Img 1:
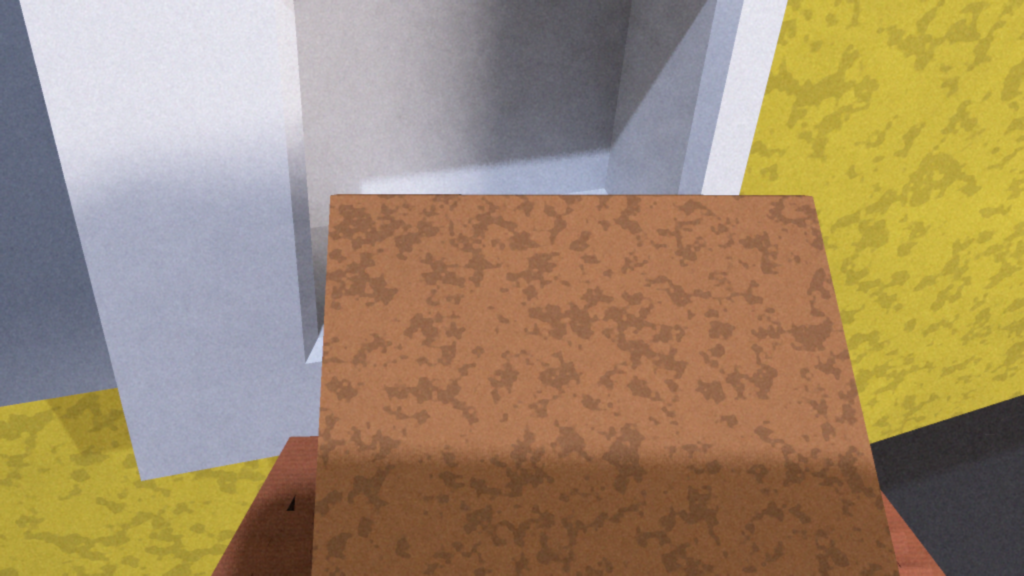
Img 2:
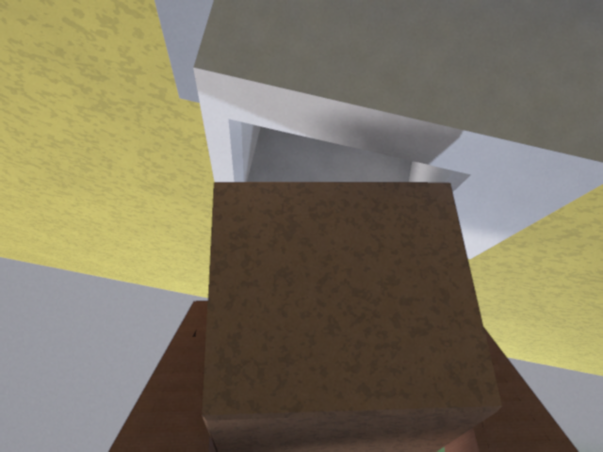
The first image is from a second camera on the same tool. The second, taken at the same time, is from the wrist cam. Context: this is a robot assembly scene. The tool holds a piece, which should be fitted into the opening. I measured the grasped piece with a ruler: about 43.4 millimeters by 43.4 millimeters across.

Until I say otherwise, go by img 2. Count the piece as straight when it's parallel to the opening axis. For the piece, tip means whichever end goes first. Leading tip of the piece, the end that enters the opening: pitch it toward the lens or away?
Toward the lens
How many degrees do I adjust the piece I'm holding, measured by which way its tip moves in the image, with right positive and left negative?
14°
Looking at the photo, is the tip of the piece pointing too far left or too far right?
It's pointing too far left.
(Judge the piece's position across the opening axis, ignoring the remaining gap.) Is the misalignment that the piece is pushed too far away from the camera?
No
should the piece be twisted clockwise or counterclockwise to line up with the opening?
clockwise
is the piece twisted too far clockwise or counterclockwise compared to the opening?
counterclockwise
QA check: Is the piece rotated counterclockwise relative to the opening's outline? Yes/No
Yes
